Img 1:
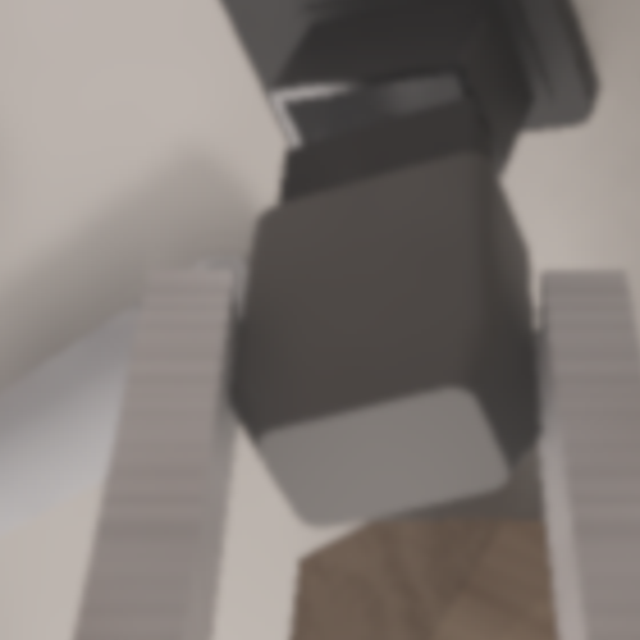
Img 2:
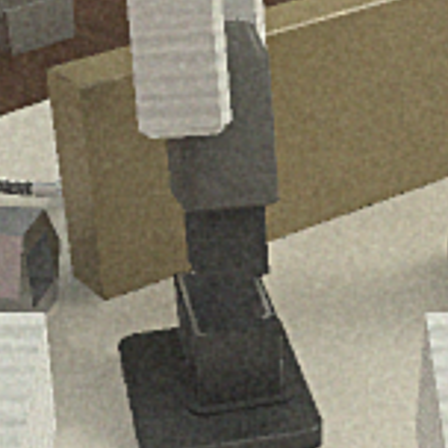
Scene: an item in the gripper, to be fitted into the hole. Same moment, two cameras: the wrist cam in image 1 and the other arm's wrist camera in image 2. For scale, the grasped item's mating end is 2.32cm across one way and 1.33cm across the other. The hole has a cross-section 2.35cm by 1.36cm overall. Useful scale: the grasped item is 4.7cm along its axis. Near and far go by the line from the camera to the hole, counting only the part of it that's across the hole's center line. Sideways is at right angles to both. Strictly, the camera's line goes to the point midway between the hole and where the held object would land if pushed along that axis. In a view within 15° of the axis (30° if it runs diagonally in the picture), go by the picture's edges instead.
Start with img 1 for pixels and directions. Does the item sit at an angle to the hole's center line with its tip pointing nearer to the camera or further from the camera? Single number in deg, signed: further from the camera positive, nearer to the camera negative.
9
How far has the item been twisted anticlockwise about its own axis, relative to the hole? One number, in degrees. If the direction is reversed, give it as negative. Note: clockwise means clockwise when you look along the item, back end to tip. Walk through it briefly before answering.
Across its tip, its midline runs from [305, 190] to [490, 138]
Matched to the hole, that would run from [306, 191] to [489, 138]
So it's rolled about 0°
Answer: 0
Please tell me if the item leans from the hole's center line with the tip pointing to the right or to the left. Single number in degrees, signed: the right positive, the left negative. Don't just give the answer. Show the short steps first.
Tip at [396, 165]
30 mm back along its center line: [389, 335]
If it were straight, that would be at [311, 339]
The difference has a component of 66.8 px to the right
At about 9.67 px/mm, that's 66.8 / 9.67 = 6.9 mm
Its back end leans asin(6.9 / 30) = 13° that way, so its tip points to the left
Answer: -13
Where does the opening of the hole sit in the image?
[384, 133]
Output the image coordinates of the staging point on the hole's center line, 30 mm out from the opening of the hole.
[300, 299]
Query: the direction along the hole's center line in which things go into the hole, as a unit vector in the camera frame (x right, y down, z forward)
[0.29, -0.62, 0.72]
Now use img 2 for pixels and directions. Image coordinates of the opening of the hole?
[225, 298]
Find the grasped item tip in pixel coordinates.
[228, 269]
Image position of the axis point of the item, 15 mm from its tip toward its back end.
[223, 193]
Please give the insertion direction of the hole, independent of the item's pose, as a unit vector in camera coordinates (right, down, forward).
[0.06, 0.89, 0.46]
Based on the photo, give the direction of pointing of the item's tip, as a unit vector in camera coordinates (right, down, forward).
[0.07, 0.98, 0.19]
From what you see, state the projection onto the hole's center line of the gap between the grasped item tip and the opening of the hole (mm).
4.8
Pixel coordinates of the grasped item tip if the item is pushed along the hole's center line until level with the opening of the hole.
[230, 291]
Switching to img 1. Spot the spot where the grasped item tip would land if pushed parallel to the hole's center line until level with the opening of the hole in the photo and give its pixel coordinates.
[408, 141]
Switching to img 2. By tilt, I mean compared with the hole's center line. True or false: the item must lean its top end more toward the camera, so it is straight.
True
